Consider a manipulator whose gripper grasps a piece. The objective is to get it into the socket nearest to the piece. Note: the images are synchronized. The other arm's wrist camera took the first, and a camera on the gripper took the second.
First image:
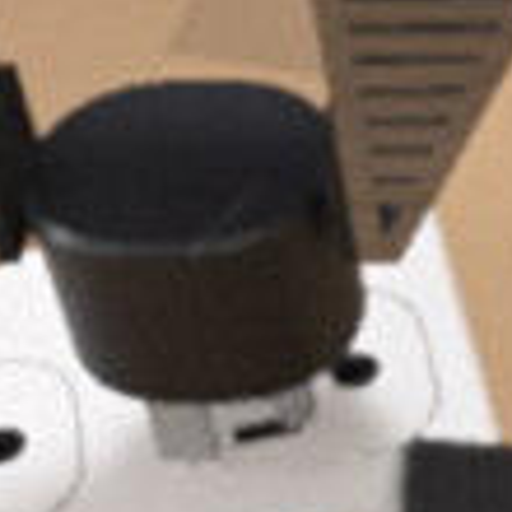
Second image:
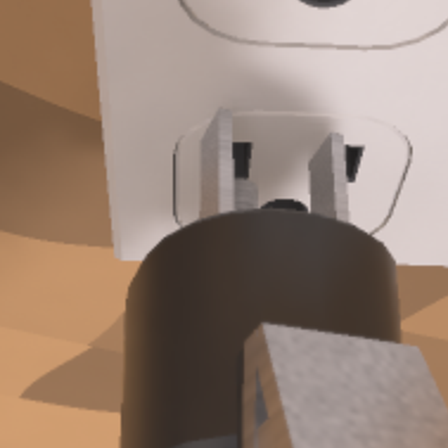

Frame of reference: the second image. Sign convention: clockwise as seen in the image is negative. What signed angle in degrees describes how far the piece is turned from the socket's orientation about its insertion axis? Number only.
-16.0
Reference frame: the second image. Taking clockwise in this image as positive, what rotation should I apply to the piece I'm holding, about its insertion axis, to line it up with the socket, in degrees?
-16.0°
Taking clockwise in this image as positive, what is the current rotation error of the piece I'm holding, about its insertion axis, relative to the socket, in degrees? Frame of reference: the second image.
+16.0°
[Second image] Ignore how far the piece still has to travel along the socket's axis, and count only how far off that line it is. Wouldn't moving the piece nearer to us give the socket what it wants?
No
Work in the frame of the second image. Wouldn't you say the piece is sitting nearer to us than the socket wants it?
Yes
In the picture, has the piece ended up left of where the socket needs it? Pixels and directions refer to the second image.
Yes
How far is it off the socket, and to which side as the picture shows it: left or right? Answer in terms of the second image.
4 mm to the left
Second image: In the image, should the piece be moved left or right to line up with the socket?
Right
